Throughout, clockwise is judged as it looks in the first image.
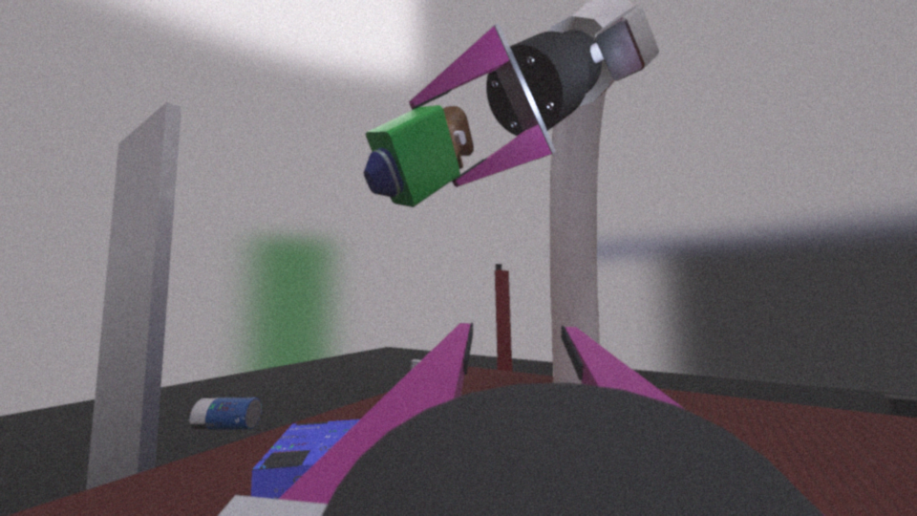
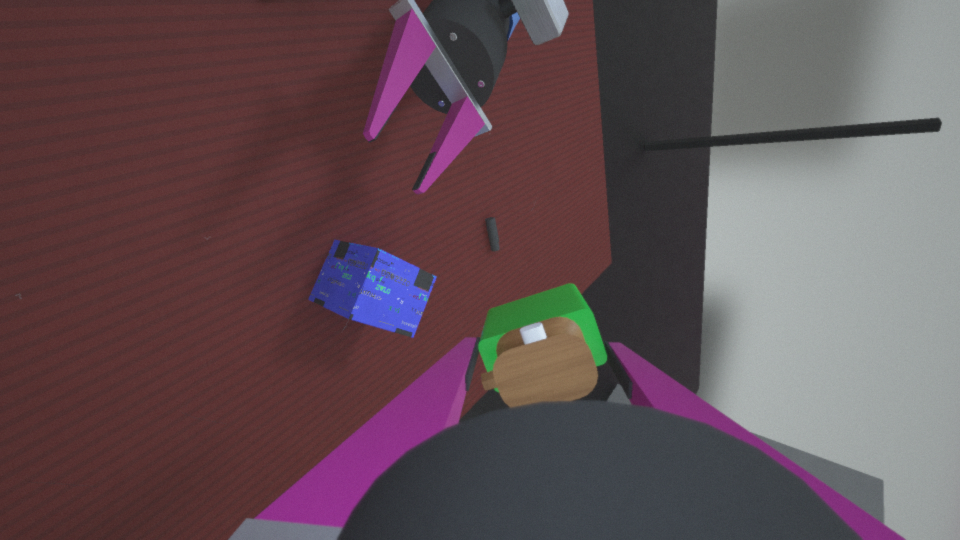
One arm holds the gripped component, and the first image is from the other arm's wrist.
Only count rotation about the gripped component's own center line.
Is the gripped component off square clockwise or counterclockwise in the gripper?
Clockwise
